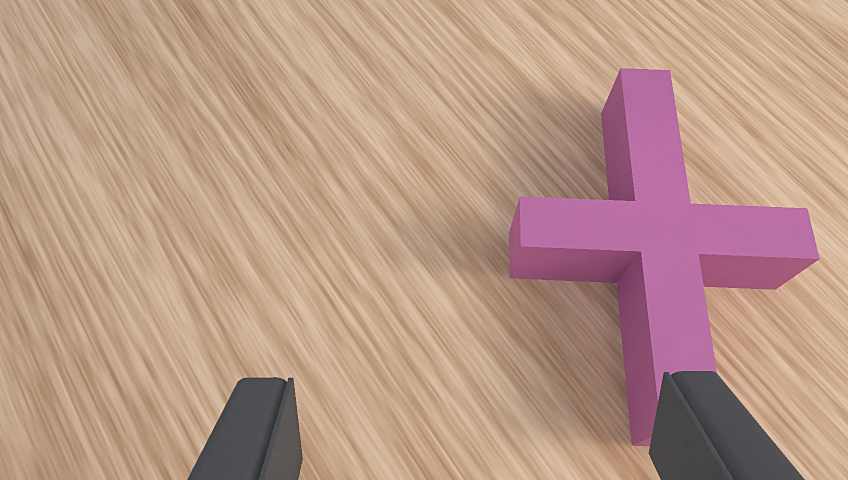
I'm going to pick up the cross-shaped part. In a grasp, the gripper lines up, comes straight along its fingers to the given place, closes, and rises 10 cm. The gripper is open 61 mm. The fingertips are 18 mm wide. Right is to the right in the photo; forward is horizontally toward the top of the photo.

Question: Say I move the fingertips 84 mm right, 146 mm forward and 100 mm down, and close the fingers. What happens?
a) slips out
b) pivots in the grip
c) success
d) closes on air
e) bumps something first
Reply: c
